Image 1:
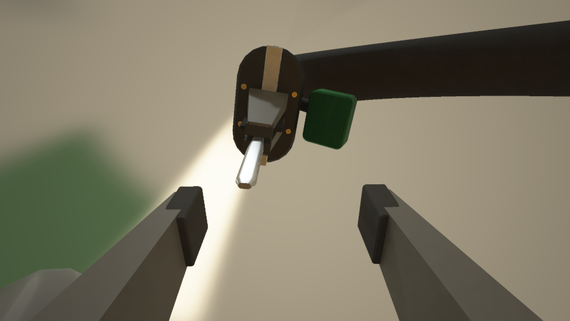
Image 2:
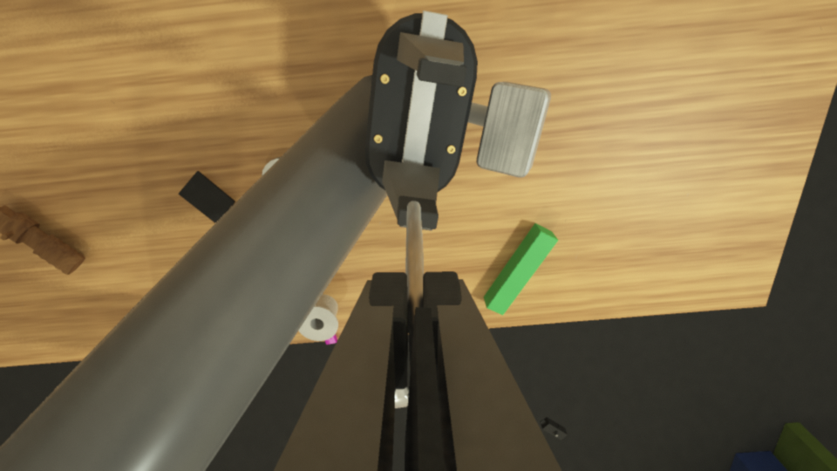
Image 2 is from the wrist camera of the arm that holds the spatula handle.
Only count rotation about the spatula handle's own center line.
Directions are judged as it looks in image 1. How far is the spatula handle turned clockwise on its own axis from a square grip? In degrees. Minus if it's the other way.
-4.3

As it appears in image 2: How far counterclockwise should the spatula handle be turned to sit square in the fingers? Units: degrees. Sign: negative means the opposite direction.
4.3

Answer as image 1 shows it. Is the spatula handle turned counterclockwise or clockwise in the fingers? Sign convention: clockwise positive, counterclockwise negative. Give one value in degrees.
-4.3

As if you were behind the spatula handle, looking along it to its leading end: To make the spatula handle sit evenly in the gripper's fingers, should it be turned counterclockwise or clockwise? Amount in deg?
4.3° counterclockwise
